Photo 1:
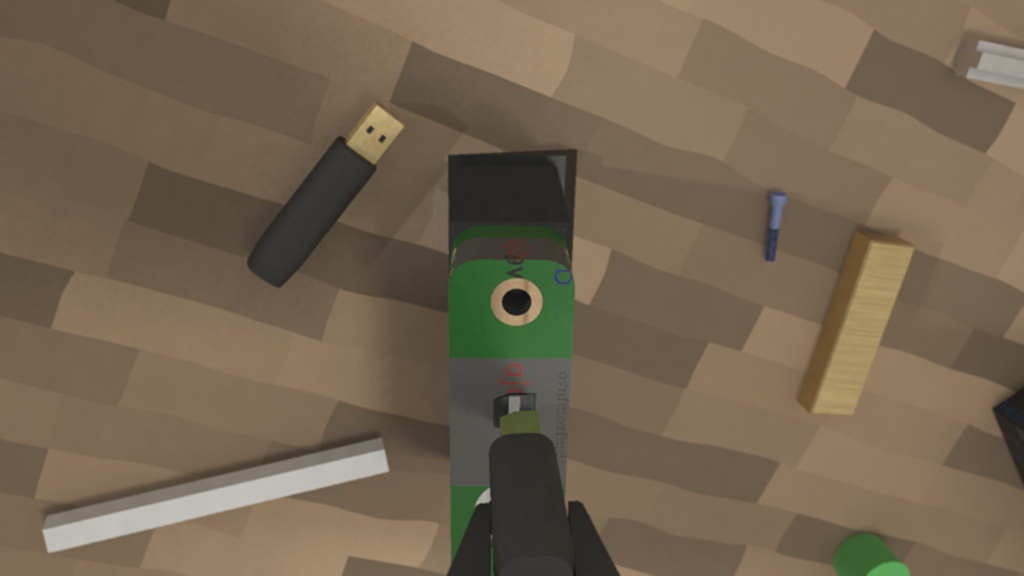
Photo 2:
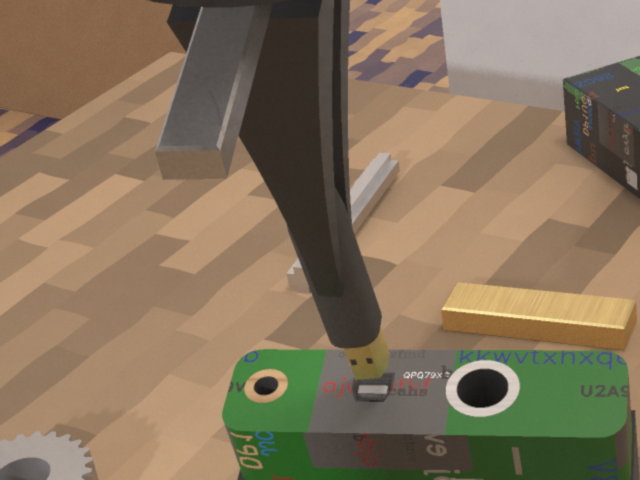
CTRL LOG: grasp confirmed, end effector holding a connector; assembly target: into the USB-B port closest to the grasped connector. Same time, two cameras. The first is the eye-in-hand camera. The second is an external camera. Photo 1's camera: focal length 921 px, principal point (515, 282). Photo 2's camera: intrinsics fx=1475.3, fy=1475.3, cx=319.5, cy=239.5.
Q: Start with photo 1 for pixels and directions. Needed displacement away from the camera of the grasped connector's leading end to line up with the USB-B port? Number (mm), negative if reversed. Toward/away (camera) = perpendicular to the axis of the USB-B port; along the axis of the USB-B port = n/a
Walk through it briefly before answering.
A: Photo 1: leading end at (518, 429), USB-B port at (514, 412)
Photo 2: leading end at (370, 367), USB-B port at (372, 387)
Let g be the gap along the axis, d the offset away from photo 1's camera, and s the offset to the right in photo 1
s ≈ 0.8 mm
In photo 1 it looks 3.2 mm out along the axis: 0.51 g + 0.86 d = 3.2
In photo 2 it looks 4.3 mm out along the axis: 0.67 g - 0.19 d + 0.71 s = 4.3
Solving: g = 5.7 mm, d = 0.4 mm
So: -0.4

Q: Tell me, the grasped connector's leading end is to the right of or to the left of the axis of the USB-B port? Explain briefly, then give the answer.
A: Leading end at (518, 429), USB-B port at (514, 412)
Gap along the axis ≈ 5.7 mm
Pushed straight in, it lands at (518, 414)
Its miss has a component of 3.8 px to the right
Scale that way ≈ 4.98 px/mm
Offset = 3.8 / 4.98 = 0.8 mm
So: Right

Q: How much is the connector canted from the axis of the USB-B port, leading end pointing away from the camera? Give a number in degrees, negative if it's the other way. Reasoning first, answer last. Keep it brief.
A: If it were straight, the connector would be seen about 32° from end-on
It's seen about 27° from end-on
Its back end leans 32 - 27 = 5° nearer to the camera, so its leading end points further from the camera
So: 5

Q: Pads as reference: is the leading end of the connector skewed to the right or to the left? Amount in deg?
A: 2 degrees left
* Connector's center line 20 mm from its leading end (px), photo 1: (524, 481)
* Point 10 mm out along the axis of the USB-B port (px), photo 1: (515, 439)
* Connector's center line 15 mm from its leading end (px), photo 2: (352, 318)
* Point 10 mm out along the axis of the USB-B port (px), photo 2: (364, 356)
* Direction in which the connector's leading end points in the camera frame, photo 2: [0.27, 0.73, 0.63]
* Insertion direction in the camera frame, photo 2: [0.18, 0.72, 0.67]
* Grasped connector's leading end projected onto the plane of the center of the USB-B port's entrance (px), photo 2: (374, 384)

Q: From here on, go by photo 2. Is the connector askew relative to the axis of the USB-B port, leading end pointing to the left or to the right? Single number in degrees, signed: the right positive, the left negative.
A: 5

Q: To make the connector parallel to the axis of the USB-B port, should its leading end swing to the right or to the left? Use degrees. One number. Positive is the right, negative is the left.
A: -5
